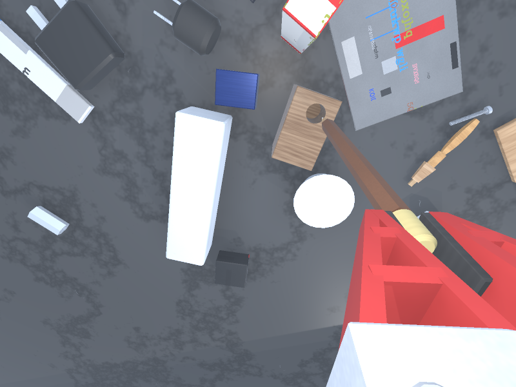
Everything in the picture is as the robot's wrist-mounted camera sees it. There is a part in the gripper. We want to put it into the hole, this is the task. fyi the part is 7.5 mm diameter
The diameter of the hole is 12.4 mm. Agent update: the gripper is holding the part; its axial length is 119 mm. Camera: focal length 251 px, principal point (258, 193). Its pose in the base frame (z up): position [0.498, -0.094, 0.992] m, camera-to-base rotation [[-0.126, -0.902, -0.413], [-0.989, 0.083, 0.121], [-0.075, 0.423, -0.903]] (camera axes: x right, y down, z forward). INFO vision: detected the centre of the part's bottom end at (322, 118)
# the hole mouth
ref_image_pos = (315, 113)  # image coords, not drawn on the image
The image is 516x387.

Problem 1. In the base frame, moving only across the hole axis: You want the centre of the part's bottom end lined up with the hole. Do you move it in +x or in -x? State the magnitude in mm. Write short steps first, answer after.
Move right ≈ -4.4 mm, along [-0.13, -0.99, 0.00]
Move down in the image ≈ -2.5 mm, along [-0.99, 0.13, 0.00]
x: -4.4 × -0.13 + -2.5 × -0.99 = 3.0 mm
So: +x, 3.0 mm
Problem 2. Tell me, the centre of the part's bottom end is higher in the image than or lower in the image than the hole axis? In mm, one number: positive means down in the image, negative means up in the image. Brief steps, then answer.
Leading end at (322, 118), hole at (315, 113)
Gap along the axis ≈ 0.6 mm
Pushed straight in, it lands at (322, 117)
Its miss has a component of 4.1 px down in the image
Scale that way ≈ 1.64 px/mm
Offset = 4.1 / 1.64 = 2.5 mm
So: 2.5
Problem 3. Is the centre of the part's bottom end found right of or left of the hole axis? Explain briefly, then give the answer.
Leading end at (322, 118), hole at (315, 113)
Gap along the axis ≈ 0.6 mm
Pushed straight in, it lands at (322, 117)
Its miss has a component of 6.9 px right
Scale that way ≈ 1.59 px/mm
Offset = 6.9 / 1.59 = 4.3 mm
So: Right
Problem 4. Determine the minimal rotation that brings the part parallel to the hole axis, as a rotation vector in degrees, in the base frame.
[-2, 6, 0]
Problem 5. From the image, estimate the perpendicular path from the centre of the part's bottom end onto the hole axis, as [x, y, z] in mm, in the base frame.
[3.1, 4.0, 0.0]
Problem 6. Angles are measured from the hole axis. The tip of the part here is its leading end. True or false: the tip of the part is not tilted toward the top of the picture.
False
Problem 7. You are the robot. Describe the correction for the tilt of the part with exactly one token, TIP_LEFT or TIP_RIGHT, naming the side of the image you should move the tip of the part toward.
TIP_RIGHT
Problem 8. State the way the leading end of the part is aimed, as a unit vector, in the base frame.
[0.10, 0.03, -0.99]
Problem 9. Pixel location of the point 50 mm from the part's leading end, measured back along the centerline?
(342, 144)
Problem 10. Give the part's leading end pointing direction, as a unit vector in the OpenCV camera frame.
[0.03, -0.51, 0.86]
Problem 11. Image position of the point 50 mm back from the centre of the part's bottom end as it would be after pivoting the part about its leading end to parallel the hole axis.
(339, 134)
